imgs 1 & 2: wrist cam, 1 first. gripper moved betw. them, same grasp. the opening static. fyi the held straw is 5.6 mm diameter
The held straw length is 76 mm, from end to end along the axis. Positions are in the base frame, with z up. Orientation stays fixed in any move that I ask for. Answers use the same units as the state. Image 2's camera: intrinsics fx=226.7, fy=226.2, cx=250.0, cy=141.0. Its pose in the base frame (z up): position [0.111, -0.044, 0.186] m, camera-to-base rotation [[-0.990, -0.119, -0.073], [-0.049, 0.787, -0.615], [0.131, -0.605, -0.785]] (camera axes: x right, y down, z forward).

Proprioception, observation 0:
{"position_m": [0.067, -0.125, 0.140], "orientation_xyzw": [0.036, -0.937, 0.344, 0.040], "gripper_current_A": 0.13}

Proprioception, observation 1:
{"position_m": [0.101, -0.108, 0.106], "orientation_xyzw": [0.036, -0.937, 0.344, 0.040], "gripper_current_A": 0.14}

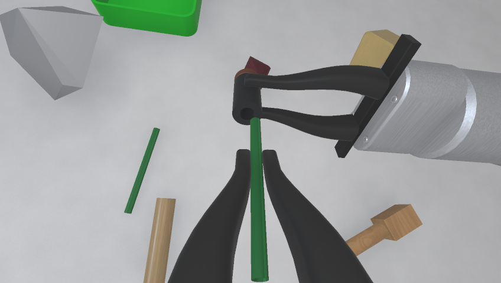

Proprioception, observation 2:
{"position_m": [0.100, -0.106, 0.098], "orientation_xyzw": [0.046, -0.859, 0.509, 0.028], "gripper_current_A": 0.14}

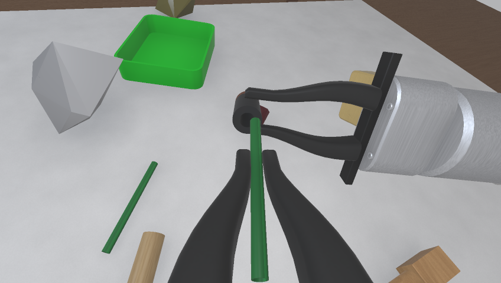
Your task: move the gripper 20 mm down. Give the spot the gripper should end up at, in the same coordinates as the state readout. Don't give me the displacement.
[0.100, -0.106, 0.078]
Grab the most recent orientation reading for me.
[0.046, -0.859, 0.509, 0.028]
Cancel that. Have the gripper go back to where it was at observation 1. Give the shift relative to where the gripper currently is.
[0.001, -0.002, 0.008]
